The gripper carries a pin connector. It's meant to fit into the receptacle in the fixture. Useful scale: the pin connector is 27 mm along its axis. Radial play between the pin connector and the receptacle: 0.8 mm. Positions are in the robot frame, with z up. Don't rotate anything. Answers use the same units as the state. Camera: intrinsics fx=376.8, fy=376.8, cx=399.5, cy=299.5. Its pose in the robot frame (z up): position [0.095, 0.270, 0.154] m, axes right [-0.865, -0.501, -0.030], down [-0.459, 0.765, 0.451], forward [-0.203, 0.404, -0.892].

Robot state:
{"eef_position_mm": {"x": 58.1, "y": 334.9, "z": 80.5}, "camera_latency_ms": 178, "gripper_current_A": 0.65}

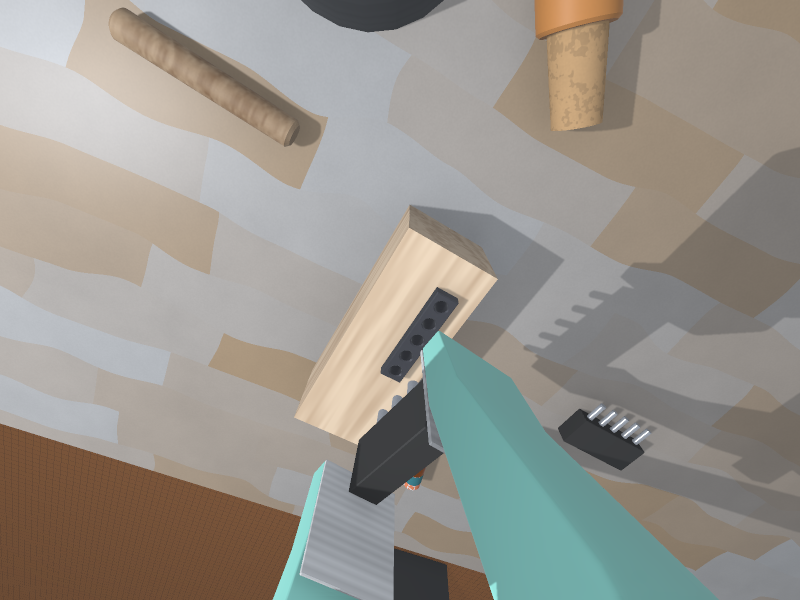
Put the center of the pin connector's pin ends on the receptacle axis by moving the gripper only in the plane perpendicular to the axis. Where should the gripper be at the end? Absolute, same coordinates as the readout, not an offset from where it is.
{"x": 56.1, "y": 334.9, "z": 80.5}

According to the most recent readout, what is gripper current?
0.65 A

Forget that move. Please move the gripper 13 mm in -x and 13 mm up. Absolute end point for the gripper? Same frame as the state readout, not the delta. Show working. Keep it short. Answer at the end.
Now at {"x": 58.1, "y": 334.9, "z": 80.5}
Move by {"x": -13.0, "y": 0.0, "z": 13.0}
x: 58.1 - 13.0 = 45.1
y: 334.9 + 0.0 = 334.9
z: 80.5 + 13.0 = 93.5
=> {"x": 45.1, "y": 334.9, "z": 93.5}
